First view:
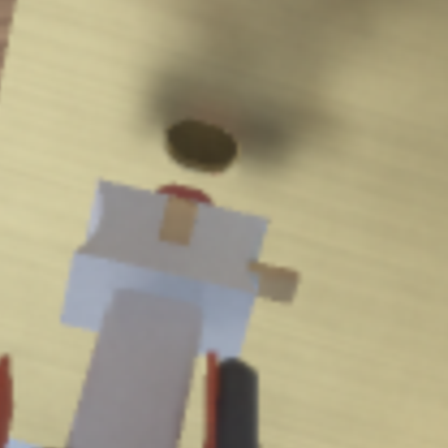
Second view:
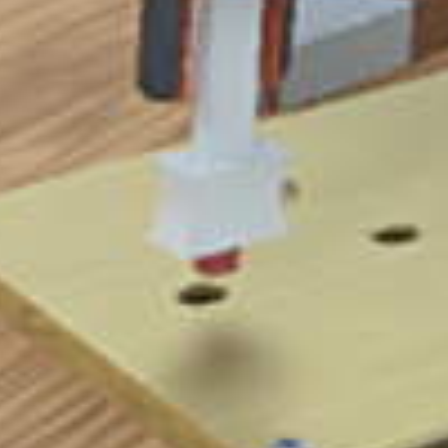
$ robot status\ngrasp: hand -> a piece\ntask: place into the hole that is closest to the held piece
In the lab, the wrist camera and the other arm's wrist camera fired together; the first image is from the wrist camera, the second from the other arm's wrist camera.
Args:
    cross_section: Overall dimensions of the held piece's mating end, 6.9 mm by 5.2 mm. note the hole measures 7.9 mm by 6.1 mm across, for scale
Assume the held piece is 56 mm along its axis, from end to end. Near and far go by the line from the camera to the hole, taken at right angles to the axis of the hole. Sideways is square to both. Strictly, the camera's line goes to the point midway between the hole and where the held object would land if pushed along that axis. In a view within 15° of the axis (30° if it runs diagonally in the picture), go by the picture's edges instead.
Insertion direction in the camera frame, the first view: [0.08, -0.54, 0.84]
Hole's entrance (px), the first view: x=200, y=148
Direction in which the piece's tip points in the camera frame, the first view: [0.03, -0.55, 0.84]
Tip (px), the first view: x=183, y=204

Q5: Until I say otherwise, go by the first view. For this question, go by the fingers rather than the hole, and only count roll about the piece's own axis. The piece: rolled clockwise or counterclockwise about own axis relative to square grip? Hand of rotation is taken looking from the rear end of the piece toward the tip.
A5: Clockwise
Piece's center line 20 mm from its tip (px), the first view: x=152, y=327
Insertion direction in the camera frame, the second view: [0.07, 0.87, 0.49]
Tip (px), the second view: x=216, y=268
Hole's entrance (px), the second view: x=201, y=293

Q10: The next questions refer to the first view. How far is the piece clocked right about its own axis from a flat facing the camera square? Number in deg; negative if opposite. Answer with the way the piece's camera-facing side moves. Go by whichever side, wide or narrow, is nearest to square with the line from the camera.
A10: -1
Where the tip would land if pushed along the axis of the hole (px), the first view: x=193, y=175
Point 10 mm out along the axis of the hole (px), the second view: x=201, y=231

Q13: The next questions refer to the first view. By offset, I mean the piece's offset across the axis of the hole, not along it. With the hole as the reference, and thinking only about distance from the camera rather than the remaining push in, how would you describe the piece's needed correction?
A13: Closer to the camera

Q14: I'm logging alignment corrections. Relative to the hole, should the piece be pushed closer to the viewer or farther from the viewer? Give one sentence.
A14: It should be pushed closer to the viewer.
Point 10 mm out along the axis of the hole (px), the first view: x=181, y=201

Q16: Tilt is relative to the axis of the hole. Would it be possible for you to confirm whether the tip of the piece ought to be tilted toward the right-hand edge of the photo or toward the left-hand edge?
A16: It ought to be tilted toward the right-hand edge.
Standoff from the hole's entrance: 6 mm
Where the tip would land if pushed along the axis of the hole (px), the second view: x=216, y=303
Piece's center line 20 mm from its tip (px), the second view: x=223, y=136
